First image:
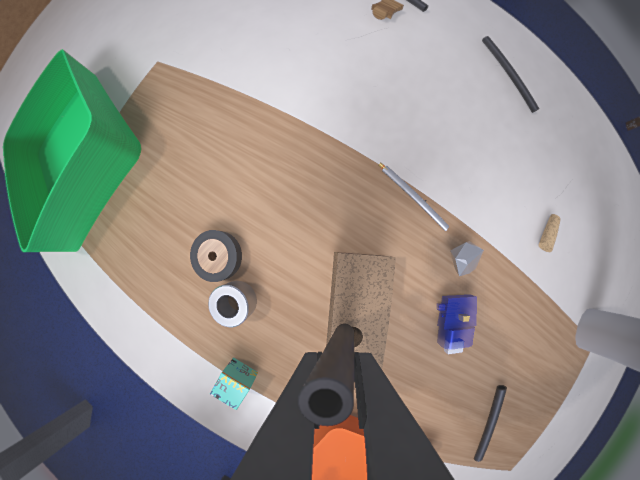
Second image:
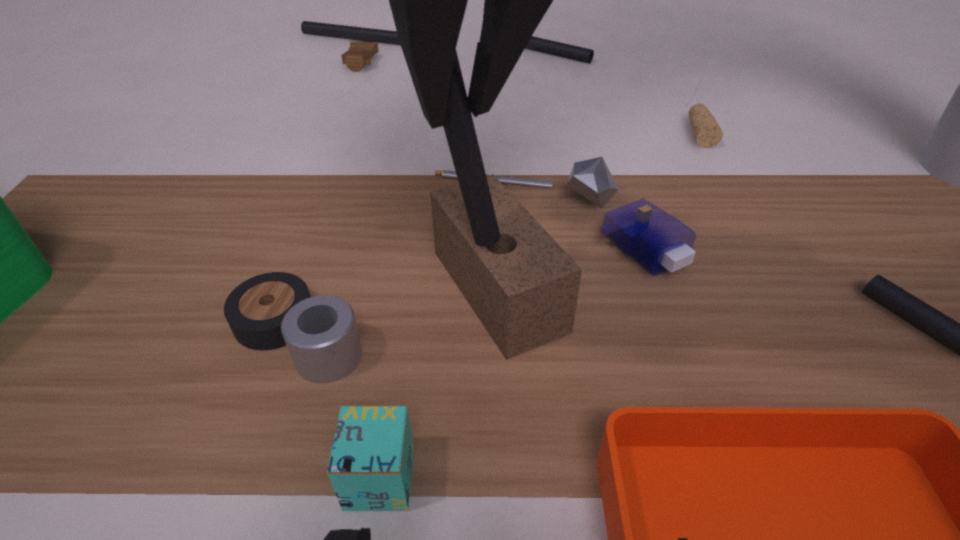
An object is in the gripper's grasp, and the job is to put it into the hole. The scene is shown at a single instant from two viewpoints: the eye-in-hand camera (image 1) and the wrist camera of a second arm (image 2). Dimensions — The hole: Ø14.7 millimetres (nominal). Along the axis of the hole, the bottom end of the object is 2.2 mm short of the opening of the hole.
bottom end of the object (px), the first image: [344, 333]
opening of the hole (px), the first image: [351, 337]
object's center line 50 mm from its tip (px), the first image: [340, 349]
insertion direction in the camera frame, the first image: [0.00, 0.03, 1.00]
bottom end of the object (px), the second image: [487, 238]
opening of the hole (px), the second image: [500, 243]
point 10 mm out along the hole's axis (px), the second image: [501, 226]
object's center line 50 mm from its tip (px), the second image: [461, 137]
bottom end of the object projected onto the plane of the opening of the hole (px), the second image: [487, 242]
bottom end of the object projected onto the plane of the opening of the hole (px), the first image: [344, 331]
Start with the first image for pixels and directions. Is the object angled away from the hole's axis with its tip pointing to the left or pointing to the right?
right
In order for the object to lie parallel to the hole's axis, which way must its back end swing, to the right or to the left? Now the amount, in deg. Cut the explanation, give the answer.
right, 4°
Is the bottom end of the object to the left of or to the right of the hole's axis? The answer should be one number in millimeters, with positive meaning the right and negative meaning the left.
-3.3
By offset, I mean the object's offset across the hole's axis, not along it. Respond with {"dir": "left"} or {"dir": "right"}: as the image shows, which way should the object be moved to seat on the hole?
{"dir": "right"}
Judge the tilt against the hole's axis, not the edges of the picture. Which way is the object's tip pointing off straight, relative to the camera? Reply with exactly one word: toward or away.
away
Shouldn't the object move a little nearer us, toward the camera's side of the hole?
No
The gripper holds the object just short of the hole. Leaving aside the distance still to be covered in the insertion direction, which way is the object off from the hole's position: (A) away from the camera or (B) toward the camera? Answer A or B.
B
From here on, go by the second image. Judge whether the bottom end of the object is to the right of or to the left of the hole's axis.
left
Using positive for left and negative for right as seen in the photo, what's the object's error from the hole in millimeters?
+6.1 mm
